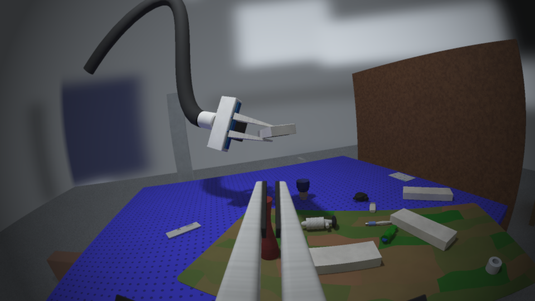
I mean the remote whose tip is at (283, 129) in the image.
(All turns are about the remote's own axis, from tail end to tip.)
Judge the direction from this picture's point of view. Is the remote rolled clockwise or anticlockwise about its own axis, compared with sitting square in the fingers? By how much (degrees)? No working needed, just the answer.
anticlockwise, 23°

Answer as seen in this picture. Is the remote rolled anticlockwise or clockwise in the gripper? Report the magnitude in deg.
anticlockwise, 23°
